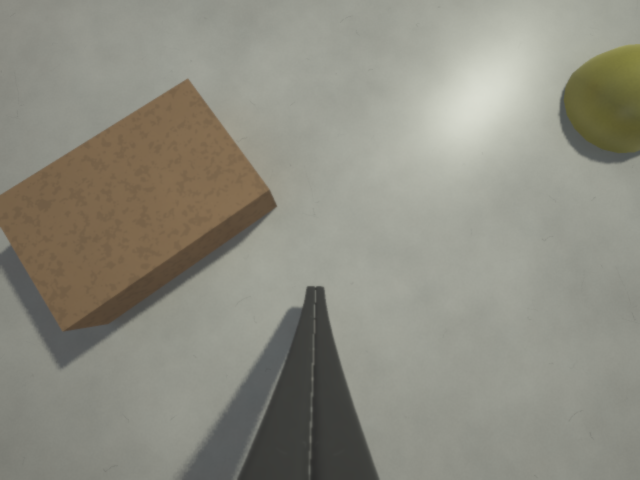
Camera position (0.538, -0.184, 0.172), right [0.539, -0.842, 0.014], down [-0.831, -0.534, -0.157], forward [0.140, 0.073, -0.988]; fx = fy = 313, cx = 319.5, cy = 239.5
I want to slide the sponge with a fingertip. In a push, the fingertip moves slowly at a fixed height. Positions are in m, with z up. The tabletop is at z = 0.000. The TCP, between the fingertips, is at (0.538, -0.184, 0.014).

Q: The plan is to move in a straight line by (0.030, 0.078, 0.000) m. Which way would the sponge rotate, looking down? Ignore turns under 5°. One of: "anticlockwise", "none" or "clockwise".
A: anticlockwise

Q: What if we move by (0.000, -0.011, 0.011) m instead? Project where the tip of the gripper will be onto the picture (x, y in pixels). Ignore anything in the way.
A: (334, 302)

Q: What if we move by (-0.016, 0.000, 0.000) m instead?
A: (297, 318)

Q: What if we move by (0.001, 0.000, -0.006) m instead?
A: (316, 288)
